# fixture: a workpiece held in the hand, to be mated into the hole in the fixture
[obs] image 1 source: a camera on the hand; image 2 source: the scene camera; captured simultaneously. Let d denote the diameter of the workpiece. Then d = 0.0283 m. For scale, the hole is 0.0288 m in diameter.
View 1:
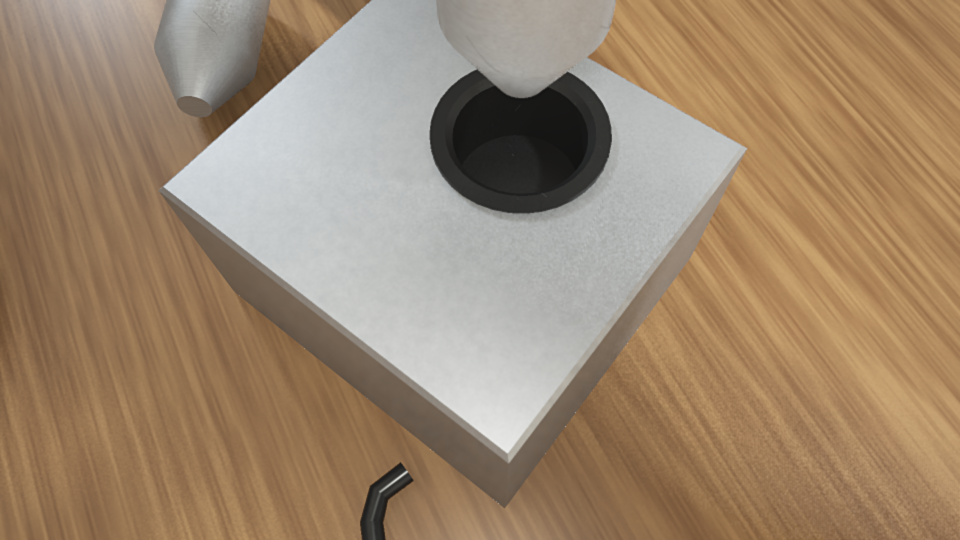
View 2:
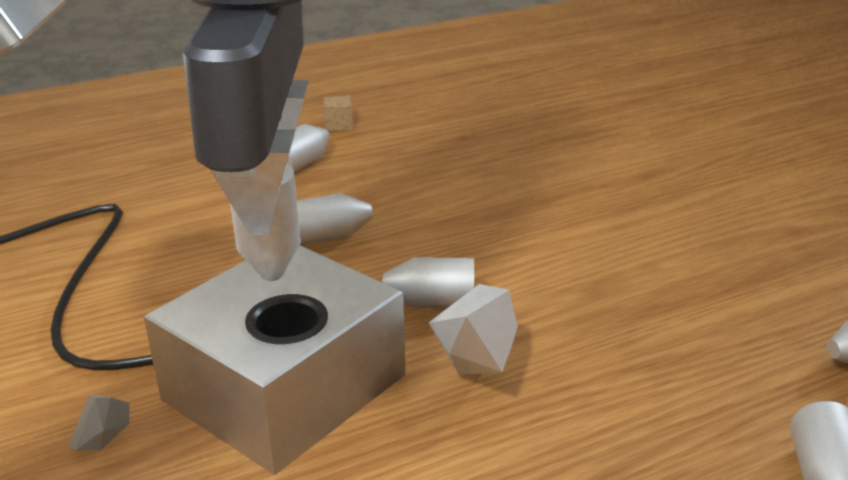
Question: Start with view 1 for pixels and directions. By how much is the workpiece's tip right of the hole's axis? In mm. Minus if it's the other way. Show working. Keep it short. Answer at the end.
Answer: Tip at x=521, y=76, hole at x=520, y=131
Gap along the axis ≈ 22.5 mm
Pushed straight in, it lands at x=517, y=149
Its miss has a component of 1.8 px left
Scale that way ≈ 4.8 px/mm
Offset = 1.8 / 4.8 = 0.4 mm
Answer: -0.4

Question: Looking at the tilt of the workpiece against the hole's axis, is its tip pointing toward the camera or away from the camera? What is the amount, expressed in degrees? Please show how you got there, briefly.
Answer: If it were straight, the workpiece would be seen about 40° from end-on
It's seen about 40° from end-on
Its tail end leans 40 - 40 = 0°
Answer: 0 degrees

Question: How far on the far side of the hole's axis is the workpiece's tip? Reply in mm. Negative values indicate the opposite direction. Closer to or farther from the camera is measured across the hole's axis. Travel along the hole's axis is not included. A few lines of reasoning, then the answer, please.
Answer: View 1: tip at x=521, y=76, hole at x=520, y=131
View 2: tip at x=272, y=275, hole at x=286, y=317
Let g be the gap along the axis, d the offset away from view 1's camera, and s the offset to the right in view 1
s ≈ -0.4 mm
In view 1 it looks 9.6 mm out along the axis: 0.59 g + 0.81 d = 9.6
In view 2 it looks 19.4 mm out along the axis: 0.82 g - 0.16 d - 0.55 s = 19.4
Solving: g = 22.5 mm, d = -4.5 mm
Answer: -4.5

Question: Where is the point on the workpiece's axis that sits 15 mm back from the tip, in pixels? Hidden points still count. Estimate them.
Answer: x=524, y=15

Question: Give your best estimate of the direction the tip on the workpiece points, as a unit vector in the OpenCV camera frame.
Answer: [0.02, 0.44, 0.90]

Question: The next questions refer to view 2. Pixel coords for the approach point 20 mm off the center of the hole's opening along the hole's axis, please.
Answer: x=282, y=280

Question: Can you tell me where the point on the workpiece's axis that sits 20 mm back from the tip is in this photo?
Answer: x=267, y=237

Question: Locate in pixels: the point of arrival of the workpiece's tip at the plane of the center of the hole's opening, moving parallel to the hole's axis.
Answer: x=277, y=316

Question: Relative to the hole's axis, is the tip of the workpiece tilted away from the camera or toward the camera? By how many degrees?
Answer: 0 degrees
